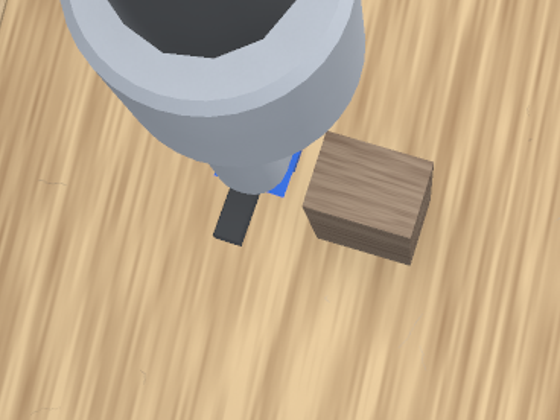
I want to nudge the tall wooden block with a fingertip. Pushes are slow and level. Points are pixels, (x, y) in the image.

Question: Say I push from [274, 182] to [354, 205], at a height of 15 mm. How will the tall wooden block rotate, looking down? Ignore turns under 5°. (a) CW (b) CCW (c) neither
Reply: c
